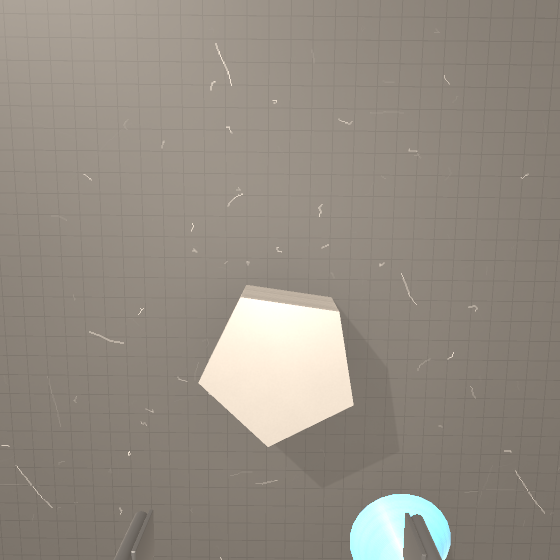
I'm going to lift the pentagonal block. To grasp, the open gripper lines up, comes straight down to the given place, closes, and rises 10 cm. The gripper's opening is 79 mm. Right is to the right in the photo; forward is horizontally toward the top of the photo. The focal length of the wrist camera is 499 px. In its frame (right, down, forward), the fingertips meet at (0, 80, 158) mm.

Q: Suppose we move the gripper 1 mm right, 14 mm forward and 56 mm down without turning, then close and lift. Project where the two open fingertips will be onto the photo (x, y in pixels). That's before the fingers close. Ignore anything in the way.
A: (187, 416) and (374, 418)

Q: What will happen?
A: It slips out as the fingers close.

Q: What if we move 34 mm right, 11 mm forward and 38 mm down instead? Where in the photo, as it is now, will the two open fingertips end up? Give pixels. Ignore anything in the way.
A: (265, 443) and (469, 445)

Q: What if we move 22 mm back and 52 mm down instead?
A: (186, 501) and (372, 503)

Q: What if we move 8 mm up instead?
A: (147, 549) and (410, 552)
